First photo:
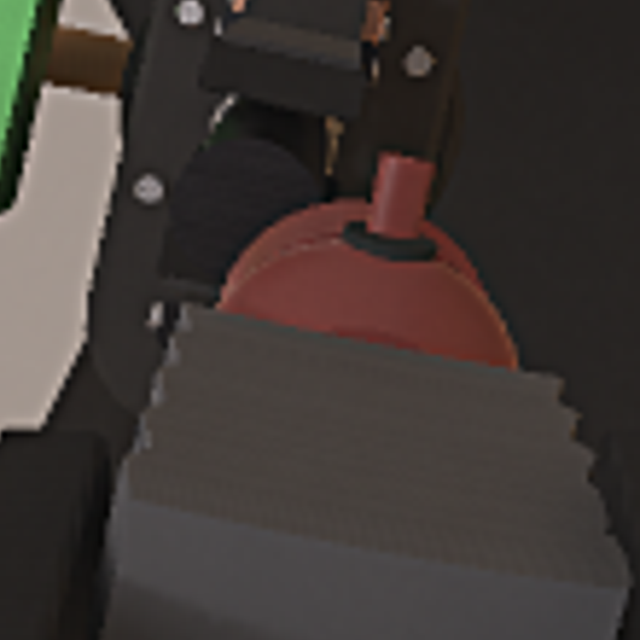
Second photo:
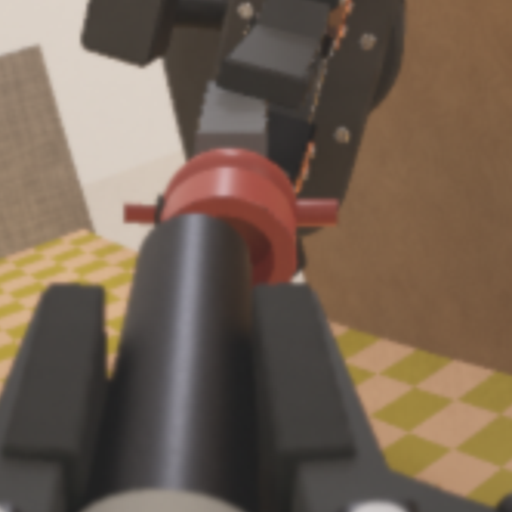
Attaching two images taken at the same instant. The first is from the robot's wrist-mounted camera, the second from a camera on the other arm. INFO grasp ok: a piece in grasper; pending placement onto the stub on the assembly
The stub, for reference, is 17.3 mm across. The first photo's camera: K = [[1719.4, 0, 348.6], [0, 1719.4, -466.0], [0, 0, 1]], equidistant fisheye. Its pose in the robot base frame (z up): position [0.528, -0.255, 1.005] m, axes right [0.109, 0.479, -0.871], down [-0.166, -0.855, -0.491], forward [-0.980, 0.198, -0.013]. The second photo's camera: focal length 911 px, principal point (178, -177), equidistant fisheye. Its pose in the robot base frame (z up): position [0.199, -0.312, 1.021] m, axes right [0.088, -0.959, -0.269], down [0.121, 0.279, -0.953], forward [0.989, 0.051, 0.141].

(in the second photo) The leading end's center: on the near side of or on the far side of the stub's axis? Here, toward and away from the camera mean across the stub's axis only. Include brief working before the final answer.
Leading end at (224, 261), stub at (193, 263)
Gap along the axis ≈ 27.1 mm
Pushed straight on, it lands at (222, 336)
Its miss has a component of 72.1 px to the far side
Scale that way ≈ 5.4 px/mm
Offset = 72.1 / 5.4 = 13.4 mm
Final answer: far side
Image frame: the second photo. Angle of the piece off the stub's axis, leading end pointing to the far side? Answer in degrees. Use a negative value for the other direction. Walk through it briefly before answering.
Leading end at (224, 261)
50 mm back along its center line: (233, 167)
If it were straight, that would be at (225, 165)
The difference has a component of 2.0 px to the far side
At about 3.89 px/mm, that's 2.0 / 3.89 = 0.5 mm
Its back end leans asin(0.5 / 50) = 1° that way, so its leading end points to the near side
Final answer: -1
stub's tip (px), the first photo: (245, 212)
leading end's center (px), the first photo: (353, 329)
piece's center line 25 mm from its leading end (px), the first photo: (354, 407)
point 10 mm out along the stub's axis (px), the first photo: (240, 227)
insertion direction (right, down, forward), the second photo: [-0.05, 0.00, -1.00]
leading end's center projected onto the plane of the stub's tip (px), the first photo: (353, 276)
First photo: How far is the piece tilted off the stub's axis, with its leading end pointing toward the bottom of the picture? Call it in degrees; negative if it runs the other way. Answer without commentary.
-2
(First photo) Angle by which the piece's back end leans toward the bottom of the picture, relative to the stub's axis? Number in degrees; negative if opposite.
2
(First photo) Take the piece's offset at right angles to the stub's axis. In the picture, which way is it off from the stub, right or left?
right
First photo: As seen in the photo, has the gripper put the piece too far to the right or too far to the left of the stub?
It has put it too far to the right.
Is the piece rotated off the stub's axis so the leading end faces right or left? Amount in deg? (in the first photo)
0 deg
